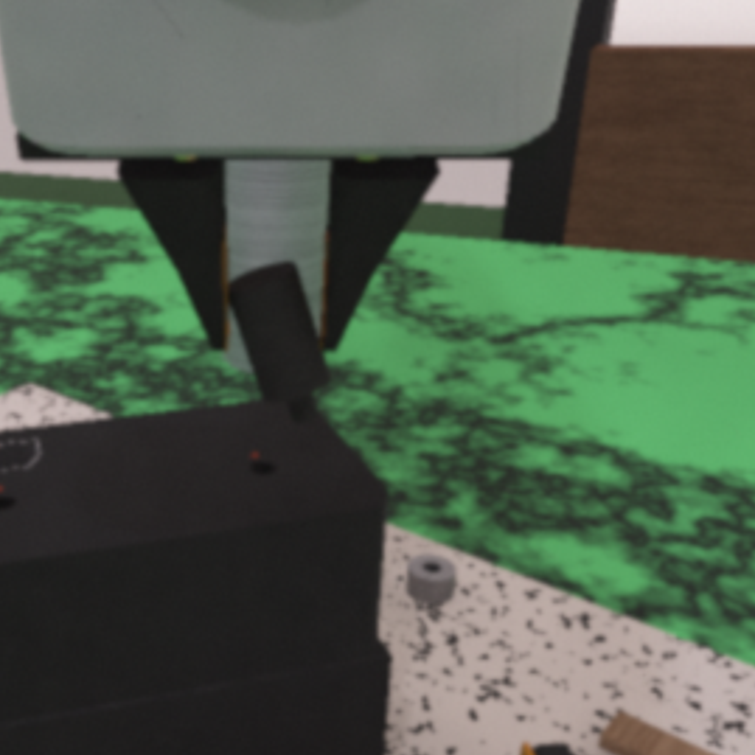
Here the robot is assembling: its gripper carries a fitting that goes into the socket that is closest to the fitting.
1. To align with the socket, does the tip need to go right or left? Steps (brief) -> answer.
Tip at (305, 416), socket at (262, 467)
Gap along the axis ≈ 17.8 mm
Pushed straight in, it lands at (304, 481)
Its miss has a component of 41.8 px right
Scale that way ≈ 3.94 px/mm
Offset = 41.8 / 3.94 = 10.6 mm
Answer: Left

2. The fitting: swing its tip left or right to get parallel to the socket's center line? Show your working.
Tip at (305, 416)
30 mm back along its center line: (268, 302)
If it were straight, that would be at (309, 297)
The difference has a component of 40.4 px left
At about 4.36 px/mm, that's 40.4 / 4.36 = 9.3 mm
Its top leans asin(9.3 / 30) = 18° that way, so its tip points right
Answer: Left

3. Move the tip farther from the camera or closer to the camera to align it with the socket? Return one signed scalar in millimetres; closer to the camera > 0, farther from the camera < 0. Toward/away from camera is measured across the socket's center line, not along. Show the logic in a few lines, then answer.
Tip at (305, 416), socket at (262, 467)
Gap along the axis ≈ 17.8 mm
Pushed straight in, it lands at (304, 481)
Its miss has a component of 13.2 px closer to the camera
Scale that way ≈ 1.81 px/mm
Offset = 13.2 / 1.81 = 7.3 mm
Answer: -7.3
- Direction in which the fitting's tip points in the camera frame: [0.33, 0.86, 0.39]
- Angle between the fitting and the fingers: 23°
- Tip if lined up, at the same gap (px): (262, 404)
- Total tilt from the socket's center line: 18°
